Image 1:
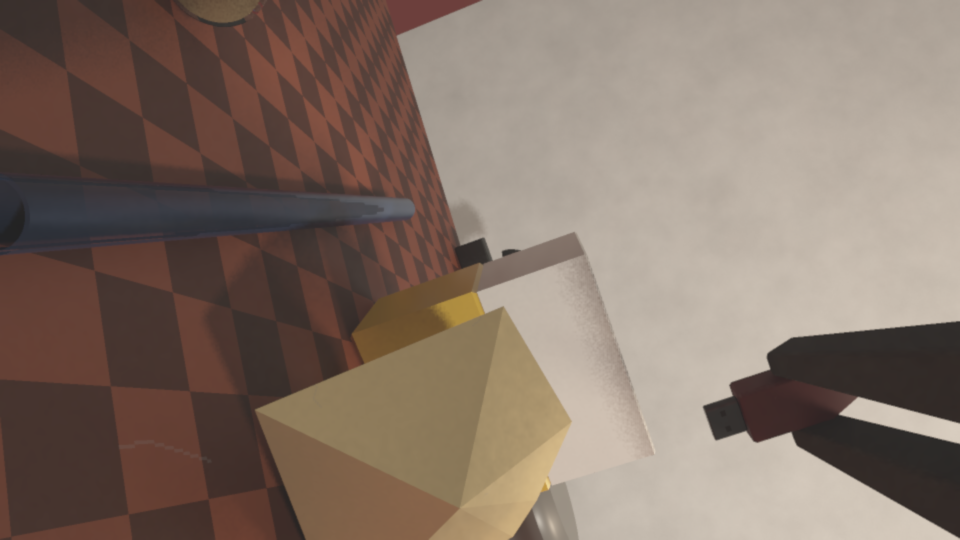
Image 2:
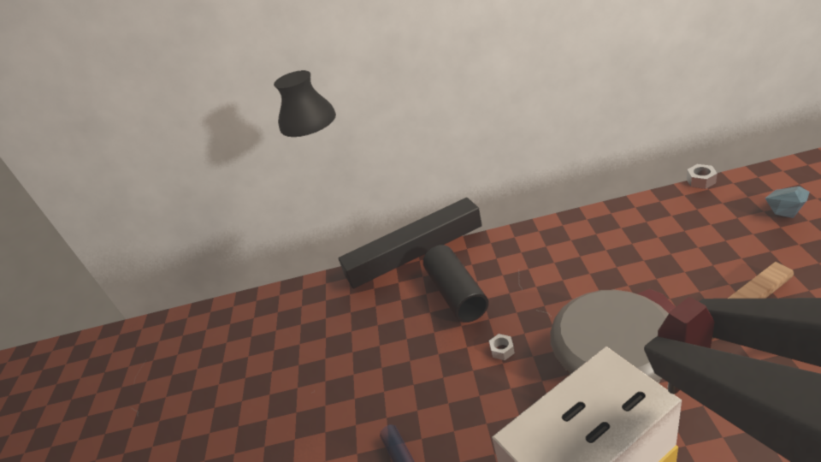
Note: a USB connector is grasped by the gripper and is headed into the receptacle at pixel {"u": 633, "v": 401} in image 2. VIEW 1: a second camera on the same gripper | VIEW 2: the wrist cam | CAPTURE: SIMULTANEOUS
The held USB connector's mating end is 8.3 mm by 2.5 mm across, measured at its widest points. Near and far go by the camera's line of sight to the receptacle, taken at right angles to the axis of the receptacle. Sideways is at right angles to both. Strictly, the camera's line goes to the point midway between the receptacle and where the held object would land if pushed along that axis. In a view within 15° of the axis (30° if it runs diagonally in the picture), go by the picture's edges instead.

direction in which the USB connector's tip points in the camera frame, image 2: [0.23, 0.75, 0.62]
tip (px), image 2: (680, 384)
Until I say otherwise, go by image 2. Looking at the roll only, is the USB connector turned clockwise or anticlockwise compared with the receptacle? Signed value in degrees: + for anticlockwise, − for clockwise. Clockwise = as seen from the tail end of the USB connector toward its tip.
-1
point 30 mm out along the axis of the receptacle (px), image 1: (767, 356)
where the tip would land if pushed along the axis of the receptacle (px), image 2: (676, 411)
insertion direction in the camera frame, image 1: [-0.93, 0.33, 0.14]
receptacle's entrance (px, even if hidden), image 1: (636, 398)
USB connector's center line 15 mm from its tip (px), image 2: (683, 348)
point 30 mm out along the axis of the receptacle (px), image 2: (636, 332)
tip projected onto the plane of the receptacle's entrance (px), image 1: (652, 440)
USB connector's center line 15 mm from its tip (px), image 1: (778, 400)
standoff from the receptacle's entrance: 12 mm
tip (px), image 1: (708, 423)
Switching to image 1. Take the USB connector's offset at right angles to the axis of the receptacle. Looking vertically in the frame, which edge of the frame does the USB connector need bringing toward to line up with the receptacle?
The top edge
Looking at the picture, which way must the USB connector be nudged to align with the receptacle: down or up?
Up
